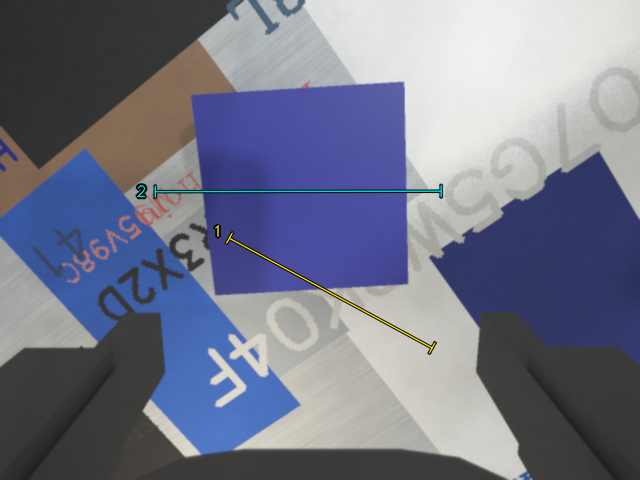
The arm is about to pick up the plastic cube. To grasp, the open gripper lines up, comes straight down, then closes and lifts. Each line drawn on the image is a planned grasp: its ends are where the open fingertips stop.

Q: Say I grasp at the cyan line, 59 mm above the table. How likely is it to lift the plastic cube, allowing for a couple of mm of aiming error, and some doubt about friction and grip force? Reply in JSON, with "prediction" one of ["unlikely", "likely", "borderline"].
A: {"prediction": "likely"}
